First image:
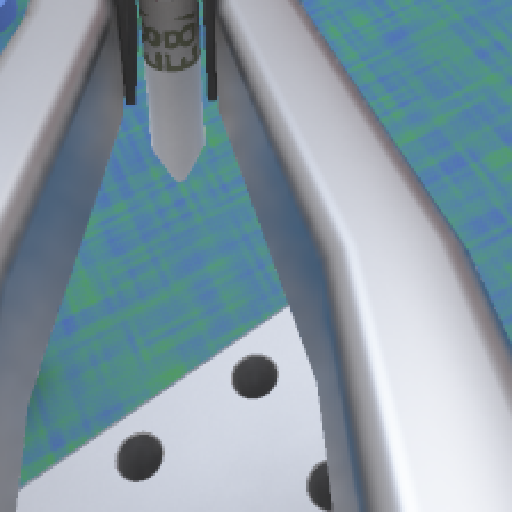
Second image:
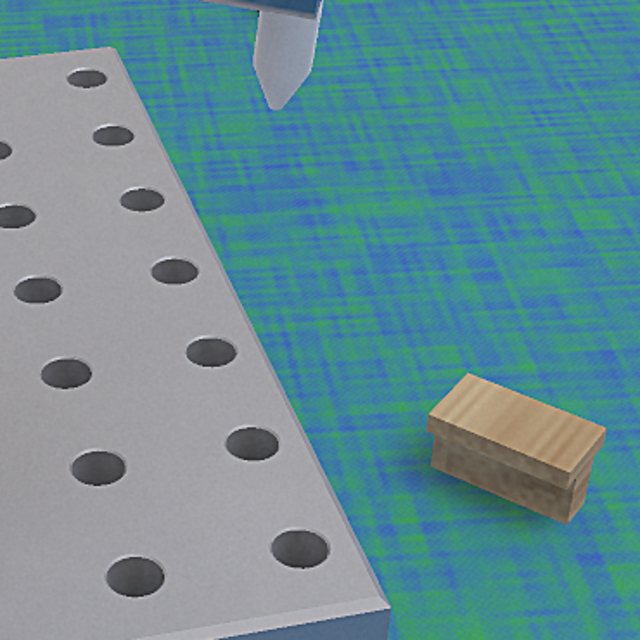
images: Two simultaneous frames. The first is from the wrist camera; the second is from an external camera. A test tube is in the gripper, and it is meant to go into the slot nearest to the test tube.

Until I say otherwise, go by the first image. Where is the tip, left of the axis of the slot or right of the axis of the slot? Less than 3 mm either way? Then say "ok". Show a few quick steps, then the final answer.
Tip at [180, 176], slot at [254, 376]
Gap along the axis ≈ 64.5 mm
Pushed straight in, it lands at [250, 372]
Its miss has a component of 2.4 px left
Scale that way ≈ 4.98 px/mm
Offset = 2.4 / 4.98 = 0.5 mm
So: ok
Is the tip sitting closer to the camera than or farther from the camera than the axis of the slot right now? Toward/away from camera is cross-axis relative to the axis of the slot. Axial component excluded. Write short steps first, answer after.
The first image: tip at [180, 176], slot at [254, 376]
The second image: tip at [275, 105], slot at [252, 442]
Let g be the gap along the axis, d the offset away from the first image's camera, and s the offset to the right in the first image
s ≈ -0.5 mm
In the first image it looks 33.1 mm out along the axis: 0.5 g + 0.87 d = 33.1
In the second image it looks 50.1 mm out along the axis: 0.77 g + 0.04 d - 0.64 s = 50.1
Solving: g = 64.6 mm, d = 0.9 mm
So: farther
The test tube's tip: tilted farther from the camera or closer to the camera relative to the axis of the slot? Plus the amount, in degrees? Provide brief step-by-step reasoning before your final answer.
If it were straight, the test tube would be seen about 40° from end-on
It's seen about 45° from end-on
Its top leans 45 - 40 = 5° farther from the camera, so its tip points closer to the camera
So: 5° closer
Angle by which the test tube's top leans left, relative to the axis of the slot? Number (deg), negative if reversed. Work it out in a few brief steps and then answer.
Tip at [180, 176]
30 mm back along its center line: [170, 32]
If it were straight, that would be at [135, 51]
The difference has a component of 40.1 px right
At about 6.8 px/mm, that's 40.1 / 6.8 = 5.9 mm
Its top leans asin(5.9 / 30) = 11° that way, so its tip points left
So: -11
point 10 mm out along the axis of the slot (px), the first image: [245, 350]
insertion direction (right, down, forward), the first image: [0.18, 0.74, 0.65]
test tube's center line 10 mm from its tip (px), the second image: [284, 51]
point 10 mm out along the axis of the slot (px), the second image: [254, 396]
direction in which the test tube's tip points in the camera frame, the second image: [-0.06, 0.63, 0.77]
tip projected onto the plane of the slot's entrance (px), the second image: [258, 440]
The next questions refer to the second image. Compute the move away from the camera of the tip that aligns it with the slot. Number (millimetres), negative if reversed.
-0.6
